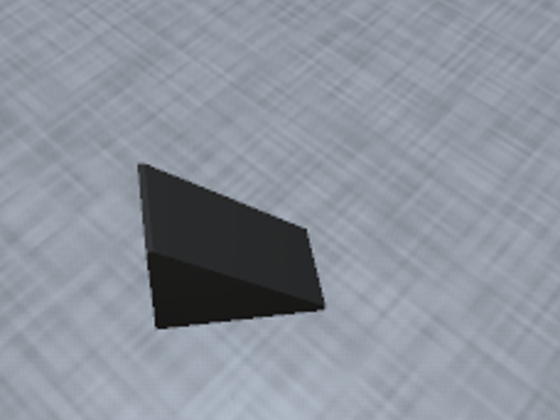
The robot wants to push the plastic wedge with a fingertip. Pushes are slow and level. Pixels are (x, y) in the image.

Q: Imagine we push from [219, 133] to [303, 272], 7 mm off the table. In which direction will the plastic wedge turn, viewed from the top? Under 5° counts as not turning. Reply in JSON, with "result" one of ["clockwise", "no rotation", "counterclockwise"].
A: {"result": "clockwise"}
